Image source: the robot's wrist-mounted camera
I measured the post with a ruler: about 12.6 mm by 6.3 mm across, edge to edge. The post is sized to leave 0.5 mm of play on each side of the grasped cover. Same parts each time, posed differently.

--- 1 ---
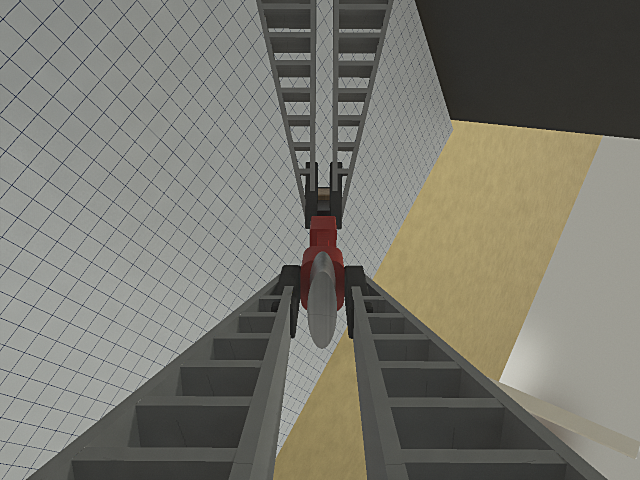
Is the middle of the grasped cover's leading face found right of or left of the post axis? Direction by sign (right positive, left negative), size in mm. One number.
0
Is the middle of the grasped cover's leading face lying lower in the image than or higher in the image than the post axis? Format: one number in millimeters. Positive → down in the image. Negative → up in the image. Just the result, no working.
0
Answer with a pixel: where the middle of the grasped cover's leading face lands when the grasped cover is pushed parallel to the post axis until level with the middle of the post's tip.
(323, 223)
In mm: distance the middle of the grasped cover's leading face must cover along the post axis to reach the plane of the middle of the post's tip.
Can't tell exactly when looking along the axis: about 7 to 31 mm. A side view would settle it.

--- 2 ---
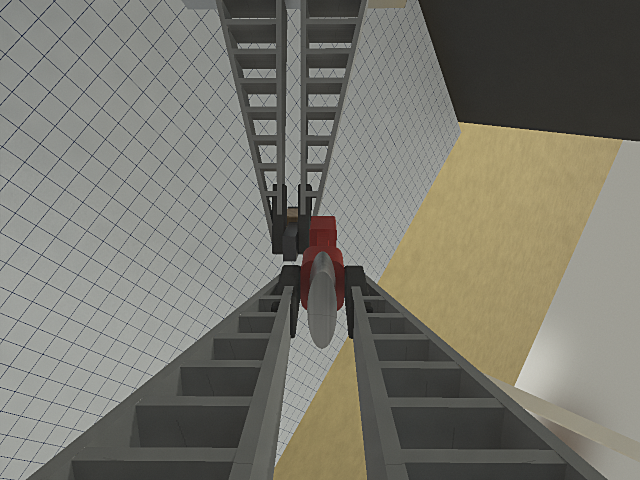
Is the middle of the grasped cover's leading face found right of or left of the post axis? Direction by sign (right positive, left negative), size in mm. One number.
13
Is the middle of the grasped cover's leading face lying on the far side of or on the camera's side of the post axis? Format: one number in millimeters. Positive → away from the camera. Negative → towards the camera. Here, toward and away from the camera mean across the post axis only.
-13
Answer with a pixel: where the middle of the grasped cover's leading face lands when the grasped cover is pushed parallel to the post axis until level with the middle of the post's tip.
(323, 230)
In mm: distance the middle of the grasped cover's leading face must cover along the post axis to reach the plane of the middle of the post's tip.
7 mm

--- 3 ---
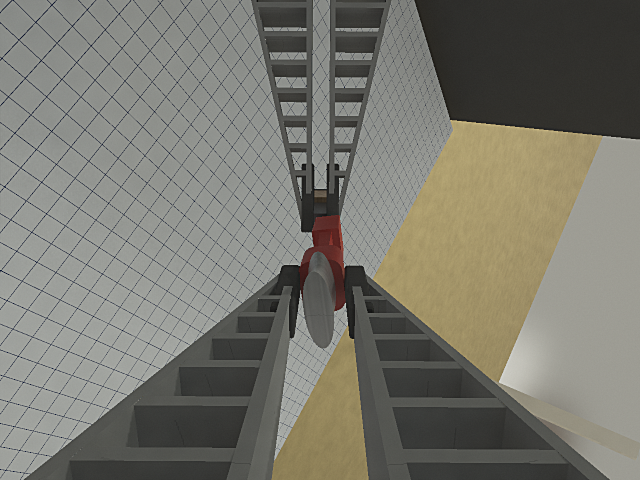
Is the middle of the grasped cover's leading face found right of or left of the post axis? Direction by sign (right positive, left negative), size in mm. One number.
5
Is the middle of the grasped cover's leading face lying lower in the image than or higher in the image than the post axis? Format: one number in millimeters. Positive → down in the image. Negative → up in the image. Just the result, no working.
0
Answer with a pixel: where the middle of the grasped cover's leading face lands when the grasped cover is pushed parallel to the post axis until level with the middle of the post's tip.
(329, 225)
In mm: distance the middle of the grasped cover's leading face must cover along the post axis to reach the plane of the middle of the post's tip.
Can't tell exactly when looking along the axis: about 2 to 26 mm. A side view would settle it.

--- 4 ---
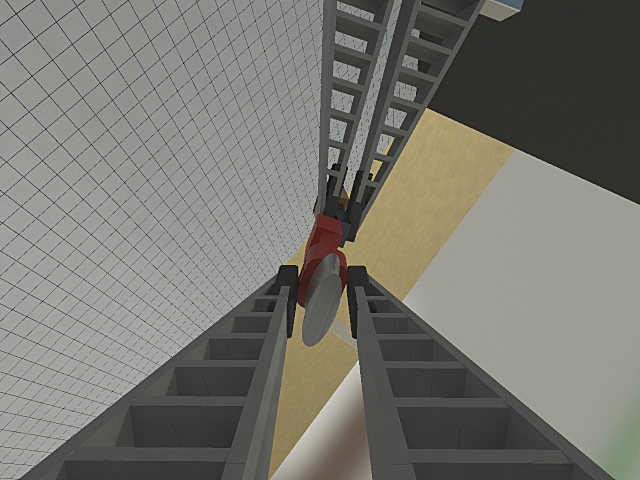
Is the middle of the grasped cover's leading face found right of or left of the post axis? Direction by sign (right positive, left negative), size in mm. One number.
-8
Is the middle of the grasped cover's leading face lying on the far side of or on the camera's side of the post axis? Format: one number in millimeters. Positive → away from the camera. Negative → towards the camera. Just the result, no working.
-5
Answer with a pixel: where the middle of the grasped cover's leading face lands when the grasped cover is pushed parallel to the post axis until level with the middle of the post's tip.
(321, 230)
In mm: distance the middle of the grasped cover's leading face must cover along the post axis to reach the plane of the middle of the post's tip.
5 mm

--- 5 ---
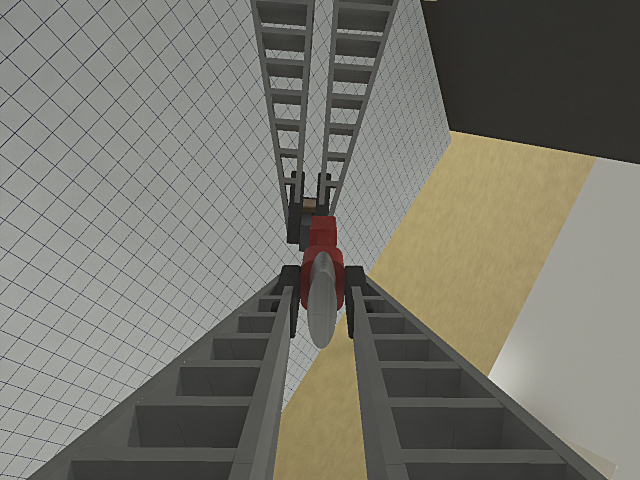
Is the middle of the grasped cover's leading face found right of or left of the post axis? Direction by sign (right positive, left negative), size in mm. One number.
8
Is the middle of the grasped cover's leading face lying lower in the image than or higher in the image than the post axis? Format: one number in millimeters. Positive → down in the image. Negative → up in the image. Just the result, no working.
-2
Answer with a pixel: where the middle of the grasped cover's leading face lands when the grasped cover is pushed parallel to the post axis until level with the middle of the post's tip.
(323, 233)
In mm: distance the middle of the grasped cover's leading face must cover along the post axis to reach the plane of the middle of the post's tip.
1 mm

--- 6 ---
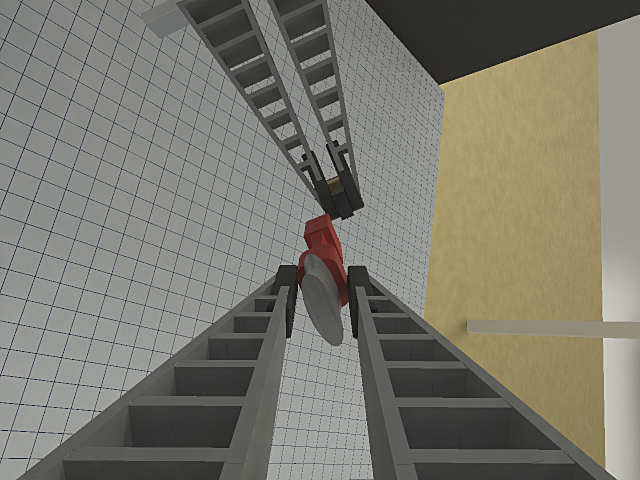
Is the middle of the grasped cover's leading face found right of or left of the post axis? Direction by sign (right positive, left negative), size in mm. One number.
-9
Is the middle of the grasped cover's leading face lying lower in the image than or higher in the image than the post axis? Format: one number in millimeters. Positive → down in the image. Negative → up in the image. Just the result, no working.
12
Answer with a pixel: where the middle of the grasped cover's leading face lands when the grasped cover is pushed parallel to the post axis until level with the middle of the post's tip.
(323, 231)
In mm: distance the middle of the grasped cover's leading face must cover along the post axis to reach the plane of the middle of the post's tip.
Can't tell exactly when looking along the axis: about 0 to 16 mm. A side view would settle it.

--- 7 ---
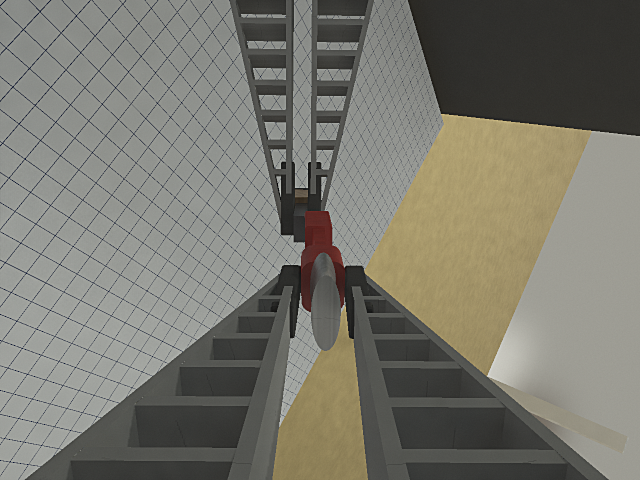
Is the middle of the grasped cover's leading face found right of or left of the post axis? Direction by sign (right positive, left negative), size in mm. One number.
8
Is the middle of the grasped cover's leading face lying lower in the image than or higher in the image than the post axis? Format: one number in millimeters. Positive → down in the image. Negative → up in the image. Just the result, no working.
0
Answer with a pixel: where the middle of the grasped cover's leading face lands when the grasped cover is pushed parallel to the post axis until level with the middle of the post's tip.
(316, 228)
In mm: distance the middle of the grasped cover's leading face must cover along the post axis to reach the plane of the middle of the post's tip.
1 mm

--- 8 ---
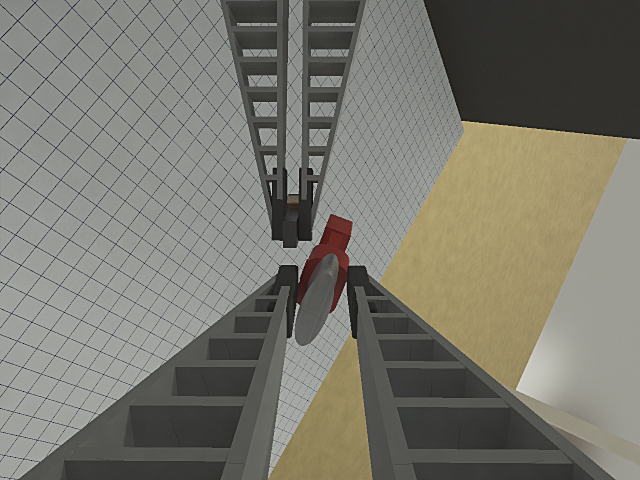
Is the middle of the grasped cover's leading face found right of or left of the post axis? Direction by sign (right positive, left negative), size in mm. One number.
20
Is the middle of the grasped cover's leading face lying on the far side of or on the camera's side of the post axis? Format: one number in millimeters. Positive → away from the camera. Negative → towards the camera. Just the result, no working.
-6
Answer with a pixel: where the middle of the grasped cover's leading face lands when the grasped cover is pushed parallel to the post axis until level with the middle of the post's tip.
(335, 234)
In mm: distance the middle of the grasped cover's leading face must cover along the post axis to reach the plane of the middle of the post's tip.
1 mm
